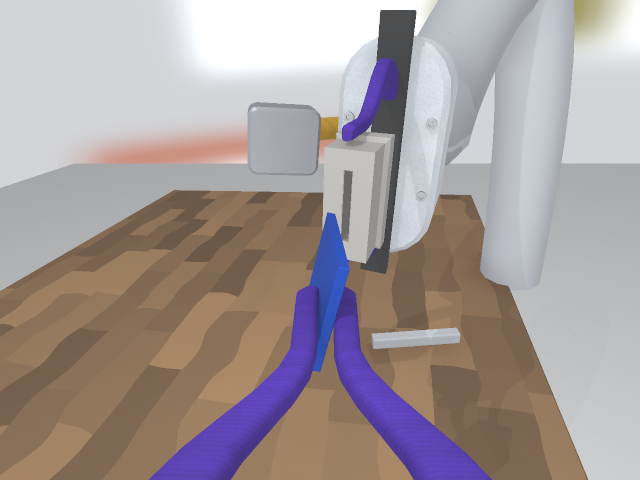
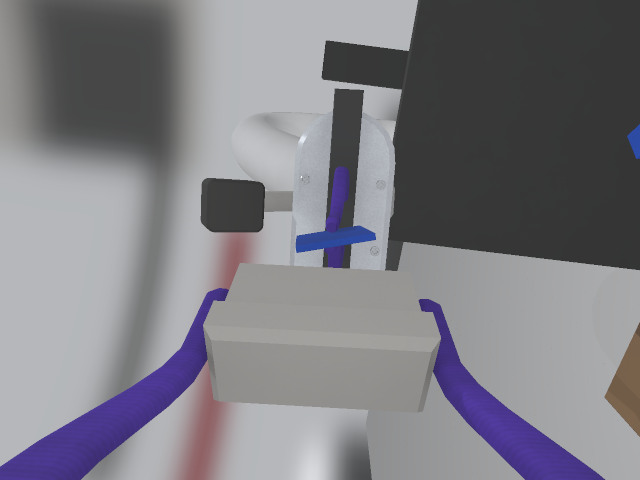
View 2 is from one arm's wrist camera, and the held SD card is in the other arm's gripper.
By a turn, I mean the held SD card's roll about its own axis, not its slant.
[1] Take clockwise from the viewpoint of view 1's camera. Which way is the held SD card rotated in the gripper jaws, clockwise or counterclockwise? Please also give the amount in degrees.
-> clockwise, 13°

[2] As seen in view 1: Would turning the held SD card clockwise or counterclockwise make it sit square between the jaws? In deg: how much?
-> counterclockwise, 13°

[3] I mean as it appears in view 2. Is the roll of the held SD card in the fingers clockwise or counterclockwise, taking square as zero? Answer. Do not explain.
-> counterclockwise
